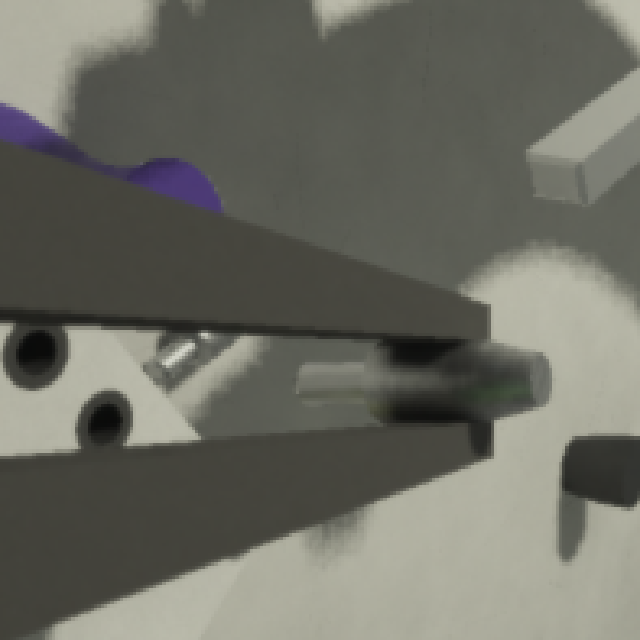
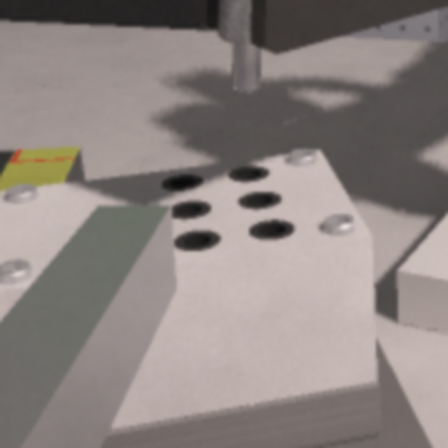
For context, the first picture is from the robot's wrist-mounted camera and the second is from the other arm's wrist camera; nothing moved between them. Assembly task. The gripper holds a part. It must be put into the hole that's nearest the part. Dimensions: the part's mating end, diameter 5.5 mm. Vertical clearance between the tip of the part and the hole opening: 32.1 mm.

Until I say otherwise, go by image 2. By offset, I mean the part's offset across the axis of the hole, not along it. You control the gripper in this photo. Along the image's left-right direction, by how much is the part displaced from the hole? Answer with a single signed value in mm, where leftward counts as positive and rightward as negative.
+2.8 mm
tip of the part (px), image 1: (303, 384)
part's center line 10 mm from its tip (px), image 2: (247, 40)
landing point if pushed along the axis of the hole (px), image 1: (64, 352)
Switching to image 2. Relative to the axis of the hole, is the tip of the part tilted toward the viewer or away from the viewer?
away
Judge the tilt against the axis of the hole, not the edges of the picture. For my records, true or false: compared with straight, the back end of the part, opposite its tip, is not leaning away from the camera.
True
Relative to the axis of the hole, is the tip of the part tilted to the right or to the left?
left
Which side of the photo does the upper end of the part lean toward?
The right.
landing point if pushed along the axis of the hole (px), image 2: (259, 237)
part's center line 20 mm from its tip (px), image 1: (454, 381)
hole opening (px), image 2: (271, 229)
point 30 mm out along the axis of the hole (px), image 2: (260, 93)
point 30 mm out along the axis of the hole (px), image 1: (266, 383)
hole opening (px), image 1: (37, 352)
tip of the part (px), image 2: (245, 89)
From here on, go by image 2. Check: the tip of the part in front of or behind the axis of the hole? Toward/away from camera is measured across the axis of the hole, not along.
in front
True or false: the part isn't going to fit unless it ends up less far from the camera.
False
